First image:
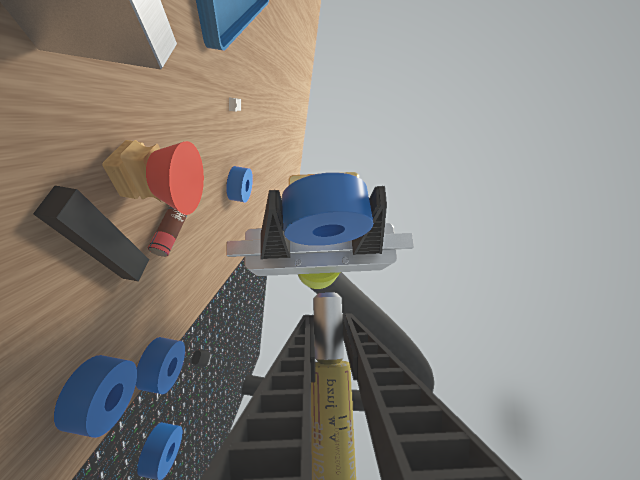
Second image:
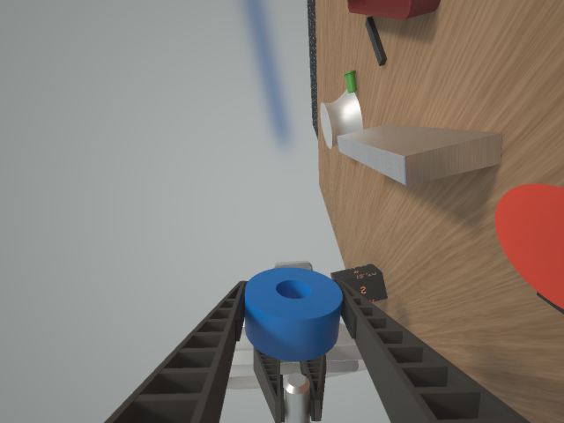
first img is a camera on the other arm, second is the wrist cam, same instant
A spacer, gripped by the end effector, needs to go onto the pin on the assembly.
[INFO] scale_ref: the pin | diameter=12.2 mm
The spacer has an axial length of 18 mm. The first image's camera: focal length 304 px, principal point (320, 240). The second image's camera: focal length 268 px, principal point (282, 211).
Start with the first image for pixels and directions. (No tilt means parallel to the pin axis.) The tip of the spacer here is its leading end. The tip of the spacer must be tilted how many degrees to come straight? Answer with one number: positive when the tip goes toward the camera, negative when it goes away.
-5°
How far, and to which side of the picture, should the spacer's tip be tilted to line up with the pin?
4° to the left
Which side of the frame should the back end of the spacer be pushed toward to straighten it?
Right
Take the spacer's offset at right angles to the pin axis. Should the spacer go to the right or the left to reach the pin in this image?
The left
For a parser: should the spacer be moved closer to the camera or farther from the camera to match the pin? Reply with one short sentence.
It should be moved closer to the camera.
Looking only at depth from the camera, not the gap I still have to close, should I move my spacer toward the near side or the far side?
Toward the near side.
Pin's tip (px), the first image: (327, 293)
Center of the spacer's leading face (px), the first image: (328, 230)
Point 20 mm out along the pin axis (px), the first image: (325, 247)
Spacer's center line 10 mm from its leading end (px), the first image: (326, 211)
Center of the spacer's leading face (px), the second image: (291, 325)
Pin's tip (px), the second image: (296, 379)
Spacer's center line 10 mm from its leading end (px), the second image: (292, 305)
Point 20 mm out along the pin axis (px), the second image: (295, 340)
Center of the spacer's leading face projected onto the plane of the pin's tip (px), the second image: (292, 382)
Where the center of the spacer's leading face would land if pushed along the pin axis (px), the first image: (331, 293)
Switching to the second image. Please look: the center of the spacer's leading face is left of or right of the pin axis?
Left
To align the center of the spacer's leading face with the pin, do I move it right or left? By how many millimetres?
1.8 mm right
